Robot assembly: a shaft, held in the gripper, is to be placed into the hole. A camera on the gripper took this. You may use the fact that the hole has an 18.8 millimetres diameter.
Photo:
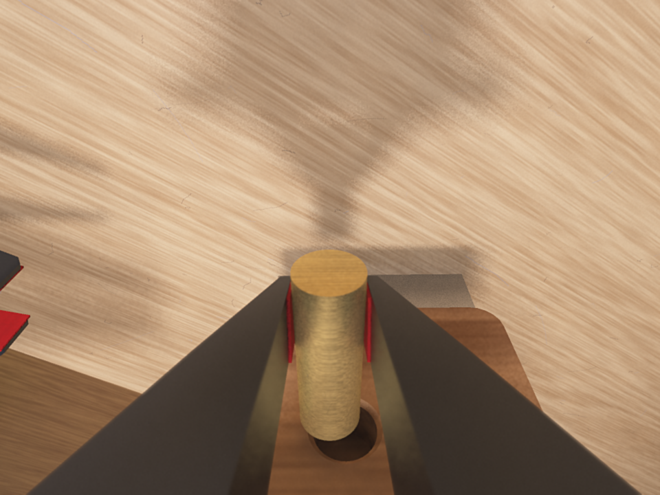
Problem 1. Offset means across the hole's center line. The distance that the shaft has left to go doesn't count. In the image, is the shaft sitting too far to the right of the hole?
No
